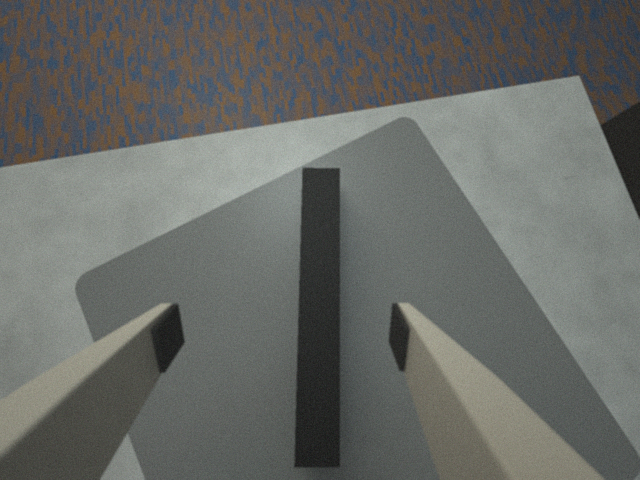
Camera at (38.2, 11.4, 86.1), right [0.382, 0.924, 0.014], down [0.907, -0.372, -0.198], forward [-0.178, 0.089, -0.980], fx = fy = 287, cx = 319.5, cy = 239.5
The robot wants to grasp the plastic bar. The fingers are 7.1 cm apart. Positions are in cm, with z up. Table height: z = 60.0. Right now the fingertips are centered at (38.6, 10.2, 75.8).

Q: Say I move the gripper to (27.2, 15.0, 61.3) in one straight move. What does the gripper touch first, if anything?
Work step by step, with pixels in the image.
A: Path of the gripper's tip: (286, 322) to (306, 170)
Height above the table: 15.8 cm to 1.3 cm
Nothing is in the way.
Answer: Nothing

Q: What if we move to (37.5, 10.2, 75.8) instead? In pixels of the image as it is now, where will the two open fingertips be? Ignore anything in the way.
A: (173, 292) and (376, 292)

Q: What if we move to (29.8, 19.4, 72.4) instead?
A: (328, 94) and (458, 95)
